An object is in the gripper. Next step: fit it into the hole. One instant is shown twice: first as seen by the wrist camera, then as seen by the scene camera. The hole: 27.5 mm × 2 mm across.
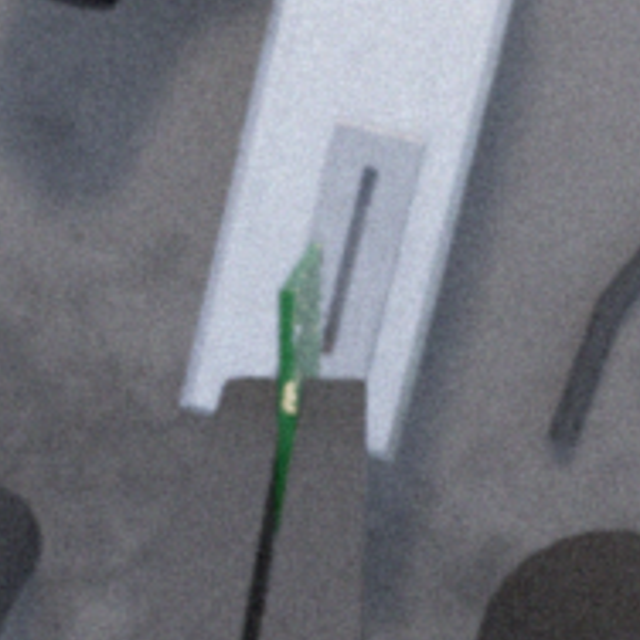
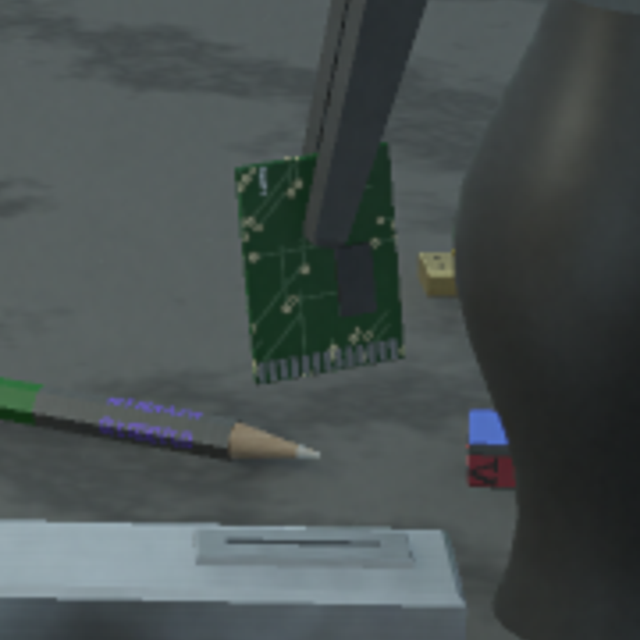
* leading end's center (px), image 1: (315, 356)
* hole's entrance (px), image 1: (348, 262)
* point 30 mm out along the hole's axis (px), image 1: (325, 325)
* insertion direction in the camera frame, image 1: [0.04, -0.14, 0.99]
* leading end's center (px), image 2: (330, 370)
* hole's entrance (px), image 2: (303, 542)
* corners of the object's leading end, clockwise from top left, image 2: (254, 382), (402, 355), (405, 358), (256, 385)
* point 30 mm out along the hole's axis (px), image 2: (310, 385)
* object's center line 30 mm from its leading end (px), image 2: (316, 207)
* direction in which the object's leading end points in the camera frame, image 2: [0.11, 0.93, 0.35]
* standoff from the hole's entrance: 32.8 mm
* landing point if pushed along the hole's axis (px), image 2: (321, 543)
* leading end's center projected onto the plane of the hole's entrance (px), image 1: (341, 284)
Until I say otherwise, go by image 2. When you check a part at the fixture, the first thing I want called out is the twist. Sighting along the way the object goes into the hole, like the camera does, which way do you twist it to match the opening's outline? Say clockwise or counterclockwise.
clockwise
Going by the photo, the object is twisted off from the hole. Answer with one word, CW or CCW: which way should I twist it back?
CW
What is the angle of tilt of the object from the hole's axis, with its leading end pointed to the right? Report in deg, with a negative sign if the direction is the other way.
7
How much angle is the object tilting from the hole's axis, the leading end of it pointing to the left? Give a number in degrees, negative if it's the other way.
-7
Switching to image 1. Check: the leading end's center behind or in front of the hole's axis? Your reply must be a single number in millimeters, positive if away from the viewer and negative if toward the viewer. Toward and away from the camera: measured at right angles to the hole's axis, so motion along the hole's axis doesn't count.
3.2
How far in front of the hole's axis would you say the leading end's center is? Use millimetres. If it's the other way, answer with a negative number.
-3.2
